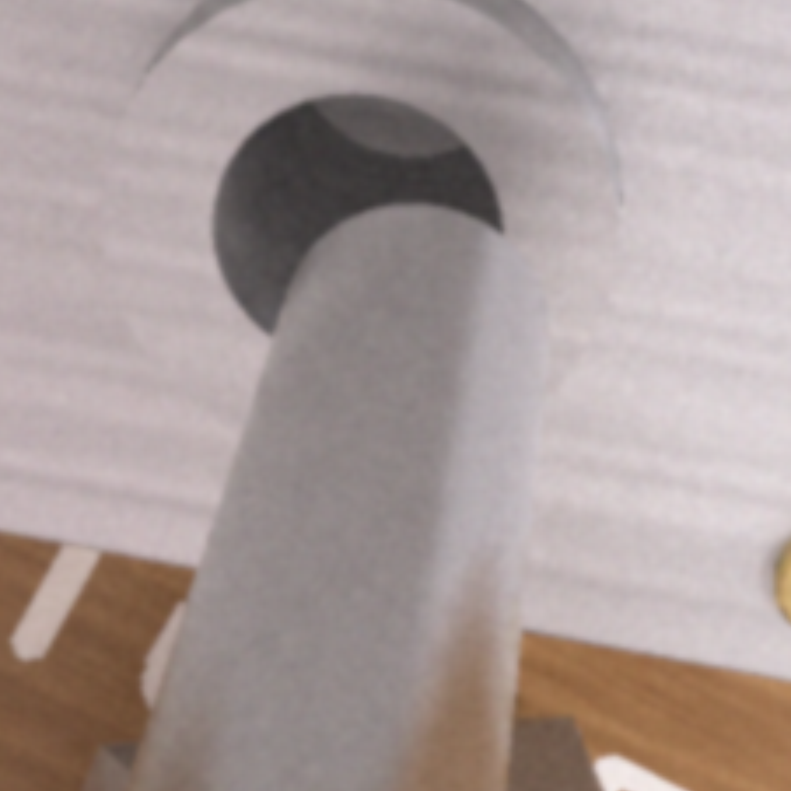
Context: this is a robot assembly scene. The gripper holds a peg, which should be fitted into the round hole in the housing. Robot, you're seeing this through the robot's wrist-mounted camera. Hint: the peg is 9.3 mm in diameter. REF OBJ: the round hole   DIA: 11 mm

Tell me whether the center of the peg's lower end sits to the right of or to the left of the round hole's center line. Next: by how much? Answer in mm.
right, 2.9 mm

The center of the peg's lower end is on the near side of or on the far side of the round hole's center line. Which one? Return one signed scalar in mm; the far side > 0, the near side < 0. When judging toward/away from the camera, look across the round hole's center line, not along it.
-0.7

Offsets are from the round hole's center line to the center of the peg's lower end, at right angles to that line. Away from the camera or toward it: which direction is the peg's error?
Toward the camera.

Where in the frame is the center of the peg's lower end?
[416, 330]

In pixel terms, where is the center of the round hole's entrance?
[357, 234]

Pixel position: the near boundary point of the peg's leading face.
[447, 208]

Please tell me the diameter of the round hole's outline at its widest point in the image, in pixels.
293 px

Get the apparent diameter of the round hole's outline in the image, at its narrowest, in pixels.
271 px

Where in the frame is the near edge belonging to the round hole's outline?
[389, 98]

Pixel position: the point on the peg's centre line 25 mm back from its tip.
[337, 705]

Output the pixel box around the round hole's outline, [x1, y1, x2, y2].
[212, 93, 503, 367]

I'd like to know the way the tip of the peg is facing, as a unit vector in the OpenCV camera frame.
[0.10, -0.46, 0.88]

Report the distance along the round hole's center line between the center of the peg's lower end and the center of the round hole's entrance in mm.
8.8 mm

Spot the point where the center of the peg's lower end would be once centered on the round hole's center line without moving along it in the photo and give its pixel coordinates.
[331, 327]

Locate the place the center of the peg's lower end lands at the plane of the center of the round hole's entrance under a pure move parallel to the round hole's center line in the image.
[435, 236]

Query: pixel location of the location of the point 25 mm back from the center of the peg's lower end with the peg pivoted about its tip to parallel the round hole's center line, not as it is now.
[336, 707]
